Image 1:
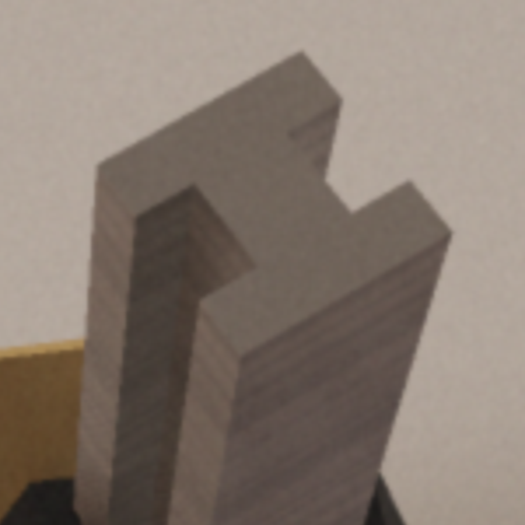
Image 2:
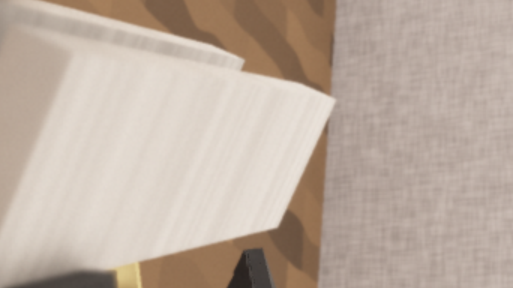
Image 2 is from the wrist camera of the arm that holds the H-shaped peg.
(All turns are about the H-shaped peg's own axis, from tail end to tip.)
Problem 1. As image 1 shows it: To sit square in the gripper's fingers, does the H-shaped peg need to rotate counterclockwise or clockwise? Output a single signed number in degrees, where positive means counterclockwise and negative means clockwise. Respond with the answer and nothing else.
-25

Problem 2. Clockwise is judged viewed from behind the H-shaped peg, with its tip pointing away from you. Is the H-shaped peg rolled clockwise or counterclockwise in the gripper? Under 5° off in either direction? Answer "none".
Clockwise

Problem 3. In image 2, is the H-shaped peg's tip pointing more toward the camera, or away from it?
Away
